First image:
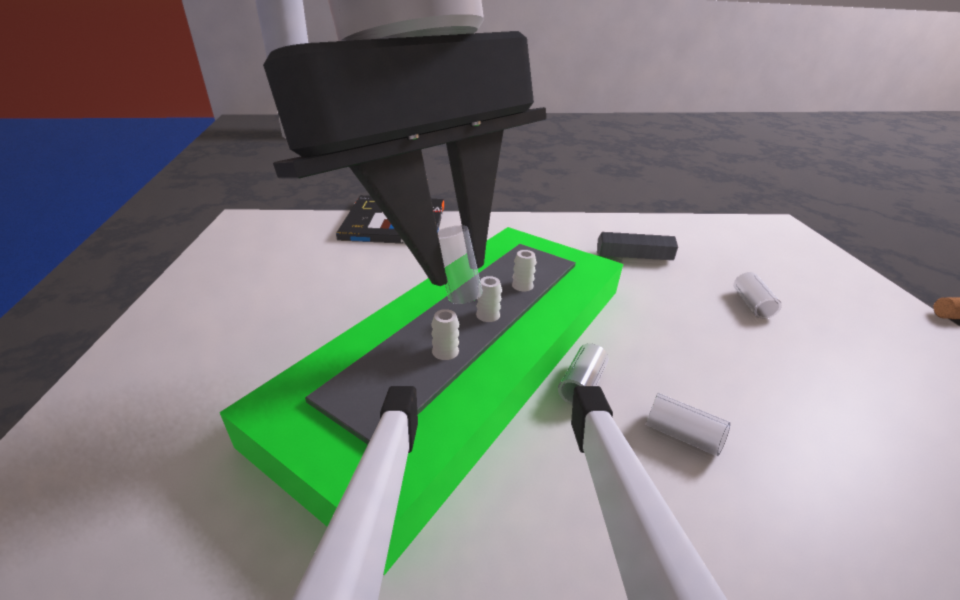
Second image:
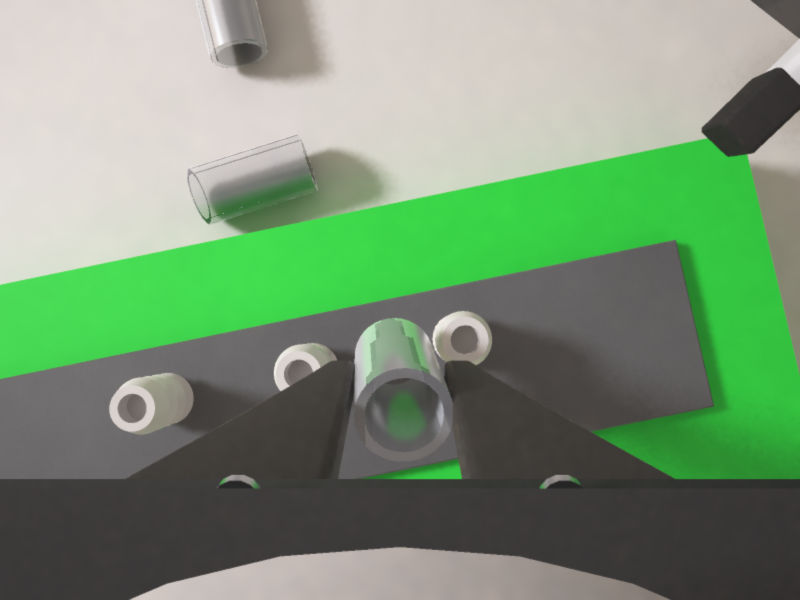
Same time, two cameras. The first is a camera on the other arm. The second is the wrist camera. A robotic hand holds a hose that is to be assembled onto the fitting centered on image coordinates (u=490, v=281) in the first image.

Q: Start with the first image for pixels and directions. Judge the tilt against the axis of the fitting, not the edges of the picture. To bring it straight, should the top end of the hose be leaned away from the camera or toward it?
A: Lean it 8.2 degrees toward the camera.
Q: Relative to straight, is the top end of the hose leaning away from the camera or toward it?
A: It leans 8.2 degrees away from the camera.
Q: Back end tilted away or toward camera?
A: away
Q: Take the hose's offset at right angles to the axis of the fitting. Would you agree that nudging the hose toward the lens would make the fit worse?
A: Yes
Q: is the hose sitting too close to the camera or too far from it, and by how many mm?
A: too close to the camera, 19 mm
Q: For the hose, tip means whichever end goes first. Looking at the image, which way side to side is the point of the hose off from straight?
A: Right
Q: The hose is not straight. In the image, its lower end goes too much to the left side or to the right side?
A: right
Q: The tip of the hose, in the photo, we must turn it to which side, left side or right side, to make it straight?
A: left
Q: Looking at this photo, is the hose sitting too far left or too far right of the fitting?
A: It's sitting too far left.
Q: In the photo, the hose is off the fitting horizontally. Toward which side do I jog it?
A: The right side
